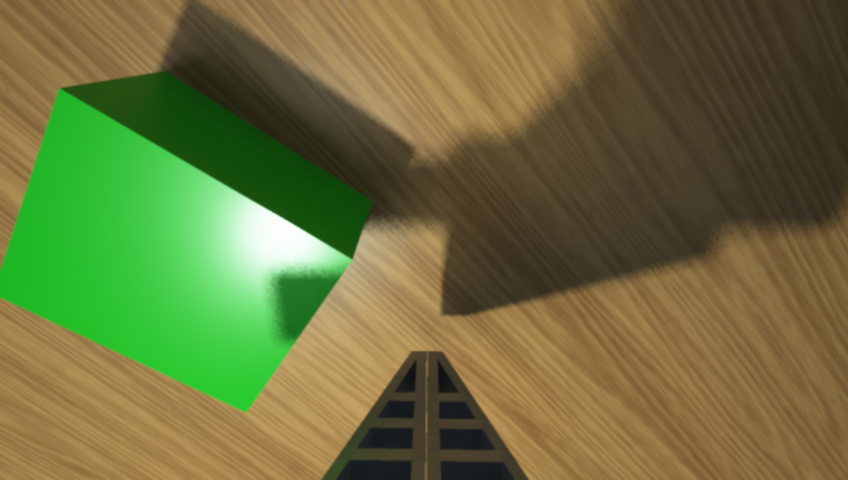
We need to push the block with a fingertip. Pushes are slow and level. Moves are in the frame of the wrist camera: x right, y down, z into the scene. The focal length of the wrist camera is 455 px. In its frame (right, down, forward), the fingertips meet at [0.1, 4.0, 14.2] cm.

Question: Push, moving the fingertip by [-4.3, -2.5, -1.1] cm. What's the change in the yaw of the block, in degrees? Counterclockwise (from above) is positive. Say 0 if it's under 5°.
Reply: 0
